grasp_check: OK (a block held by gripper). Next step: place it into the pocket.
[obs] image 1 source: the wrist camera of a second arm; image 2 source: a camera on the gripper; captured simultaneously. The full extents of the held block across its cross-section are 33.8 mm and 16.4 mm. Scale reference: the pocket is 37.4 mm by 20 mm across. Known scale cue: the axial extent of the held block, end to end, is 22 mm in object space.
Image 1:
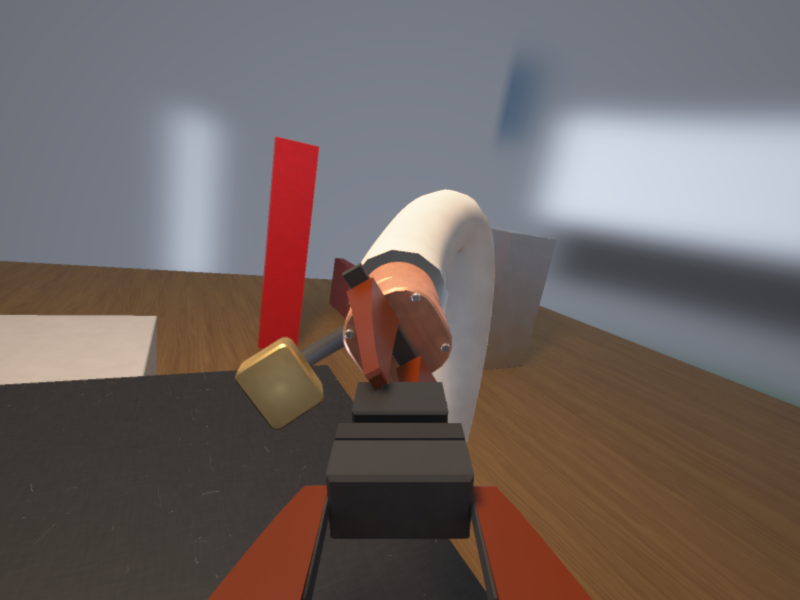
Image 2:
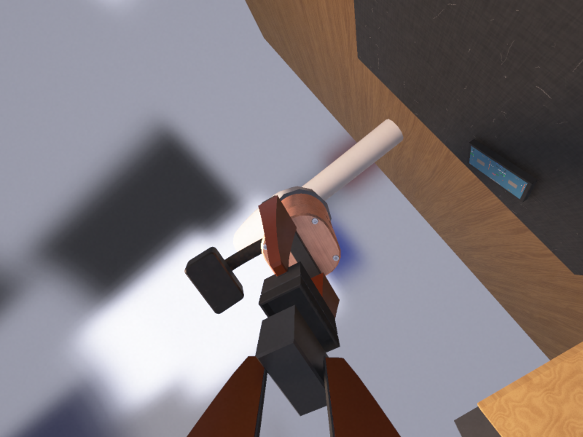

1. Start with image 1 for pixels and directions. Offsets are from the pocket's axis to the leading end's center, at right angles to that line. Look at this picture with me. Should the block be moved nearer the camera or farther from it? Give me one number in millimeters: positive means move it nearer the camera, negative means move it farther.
-1.4 mm
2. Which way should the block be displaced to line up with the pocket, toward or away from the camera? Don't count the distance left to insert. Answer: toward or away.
away
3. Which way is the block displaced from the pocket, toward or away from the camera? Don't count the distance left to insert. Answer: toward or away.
toward
